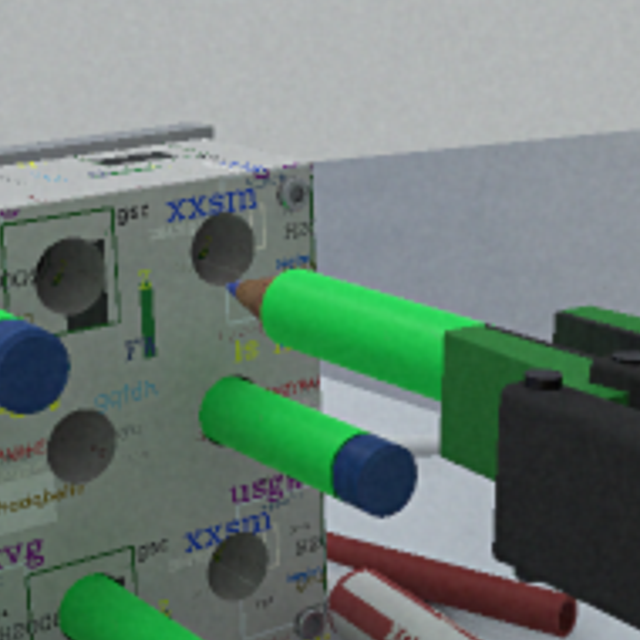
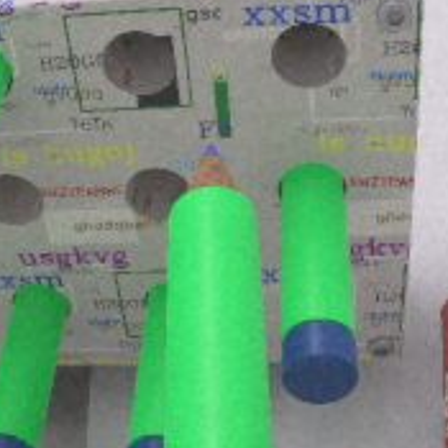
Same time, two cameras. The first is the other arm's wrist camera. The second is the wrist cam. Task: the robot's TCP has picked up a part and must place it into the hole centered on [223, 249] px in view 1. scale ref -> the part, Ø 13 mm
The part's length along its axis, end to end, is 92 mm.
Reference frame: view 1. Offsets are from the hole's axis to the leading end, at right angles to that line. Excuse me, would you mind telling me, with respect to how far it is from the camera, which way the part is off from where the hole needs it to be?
Too near the camera
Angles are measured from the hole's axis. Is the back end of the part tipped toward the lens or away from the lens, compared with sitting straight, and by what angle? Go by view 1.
Away from the lens, 3.9°
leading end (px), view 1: (229, 286)
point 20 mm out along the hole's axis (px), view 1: (280, 267)
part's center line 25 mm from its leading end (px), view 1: (319, 316)
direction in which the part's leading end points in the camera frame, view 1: [-0.63, -0.17, 0.76]
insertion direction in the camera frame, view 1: [-0.57, -0.15, 0.80]
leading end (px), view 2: (211, 147)
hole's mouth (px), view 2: (308, 56)
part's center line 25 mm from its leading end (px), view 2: (213, 253)
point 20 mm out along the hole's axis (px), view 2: (312, 115)
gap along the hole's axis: 30 mm
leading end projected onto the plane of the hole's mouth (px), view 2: (219, 55)
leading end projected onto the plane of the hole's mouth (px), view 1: (145, 258)
